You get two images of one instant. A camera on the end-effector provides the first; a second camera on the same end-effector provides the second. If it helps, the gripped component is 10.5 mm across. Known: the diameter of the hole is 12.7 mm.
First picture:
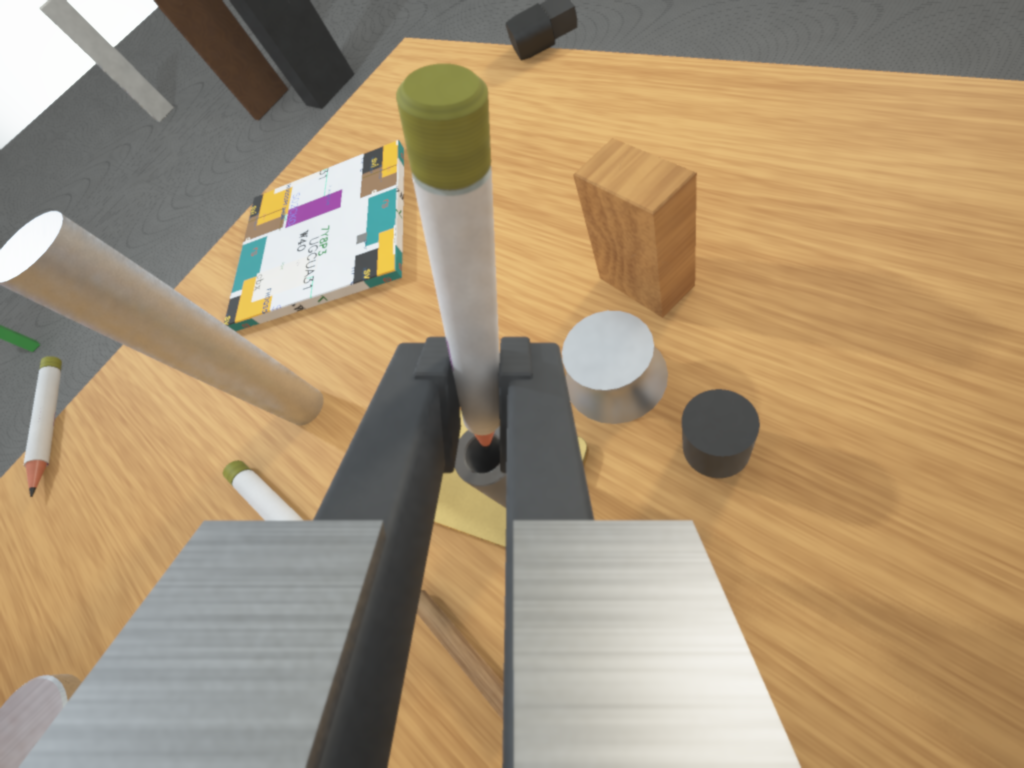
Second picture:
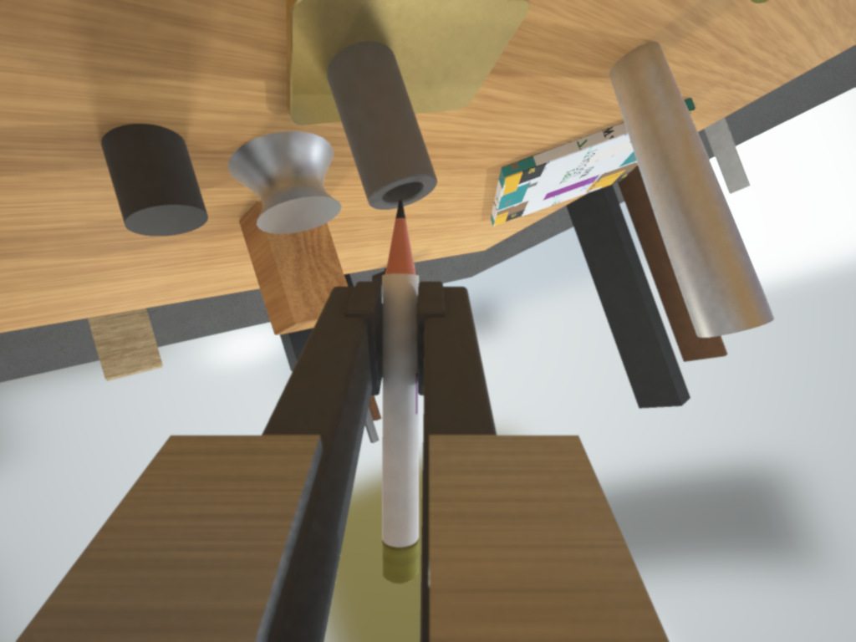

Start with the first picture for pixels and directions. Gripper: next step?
Tilt the gripped component's rear end 18 degrees to the left and 3 degrees toward the bottom of the picture, pivoting on its leading end. Shift the gripped component 1.3 mm to the left and 1.1 mm toward the bottom of the picture. Then push it straight in.
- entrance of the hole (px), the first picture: (483, 452)
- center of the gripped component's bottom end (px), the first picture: (486, 448)
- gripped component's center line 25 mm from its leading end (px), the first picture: (481, 412)
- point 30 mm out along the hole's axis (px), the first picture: (440, 416)
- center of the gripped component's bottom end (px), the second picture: (400, 200)
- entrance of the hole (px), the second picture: (403, 194)
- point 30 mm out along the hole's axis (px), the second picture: (436, 292)
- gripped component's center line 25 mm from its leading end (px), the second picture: (400, 286)
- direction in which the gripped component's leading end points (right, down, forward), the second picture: [0.00, -1.00, 0.01]
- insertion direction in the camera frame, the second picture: [-0.32, -0.95, 0.05]
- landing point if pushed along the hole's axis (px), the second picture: (399, 196)
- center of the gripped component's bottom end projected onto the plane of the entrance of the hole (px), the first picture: (487, 449)
